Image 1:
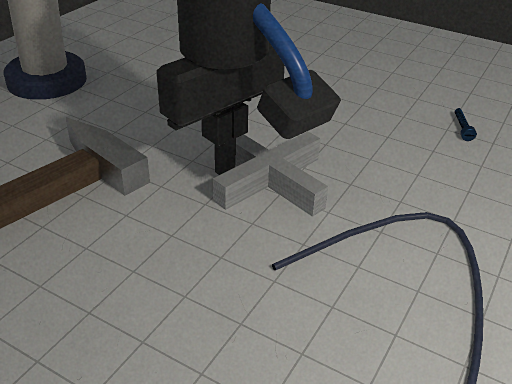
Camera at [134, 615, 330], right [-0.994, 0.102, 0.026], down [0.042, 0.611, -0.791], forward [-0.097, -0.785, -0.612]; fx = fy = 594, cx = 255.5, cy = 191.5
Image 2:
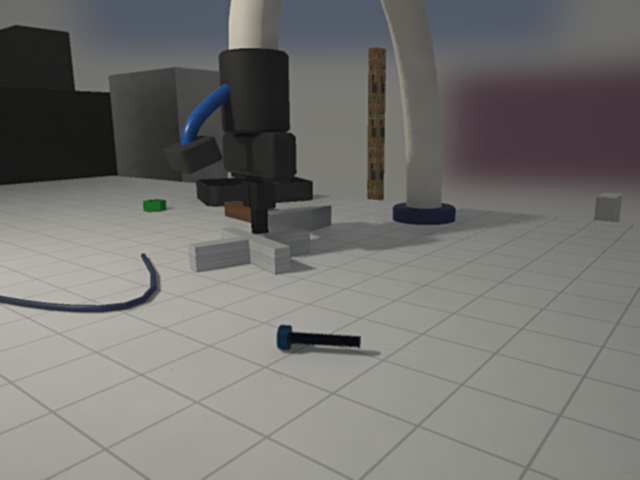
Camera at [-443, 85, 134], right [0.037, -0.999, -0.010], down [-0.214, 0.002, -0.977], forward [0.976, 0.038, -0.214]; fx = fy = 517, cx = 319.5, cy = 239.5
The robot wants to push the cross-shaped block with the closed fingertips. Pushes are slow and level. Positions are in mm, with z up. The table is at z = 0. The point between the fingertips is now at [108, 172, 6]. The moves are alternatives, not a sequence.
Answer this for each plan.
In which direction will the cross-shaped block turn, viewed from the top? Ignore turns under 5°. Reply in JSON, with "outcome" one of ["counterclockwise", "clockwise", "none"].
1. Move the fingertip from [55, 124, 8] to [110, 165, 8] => {"outcome": "counterclockwise"}
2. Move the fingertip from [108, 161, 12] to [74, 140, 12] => {"outcome": "clockwise"}
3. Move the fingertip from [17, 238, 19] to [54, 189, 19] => {"outcome": "none"}
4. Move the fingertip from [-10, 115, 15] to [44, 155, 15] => {"outcome": "none"}
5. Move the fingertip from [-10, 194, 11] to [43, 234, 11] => {"outcome": "clockwise"}
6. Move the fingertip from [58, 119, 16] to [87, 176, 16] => {"outcome": "counterclockwise"}
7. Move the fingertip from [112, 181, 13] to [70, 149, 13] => {"outcome": "clockwise"}
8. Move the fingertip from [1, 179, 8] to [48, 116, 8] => {"outcome": "counterclockwise"}
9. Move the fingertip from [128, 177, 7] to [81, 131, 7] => {"outcome": "clockwise"}
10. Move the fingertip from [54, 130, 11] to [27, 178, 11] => {"outcome": "clockwise"}
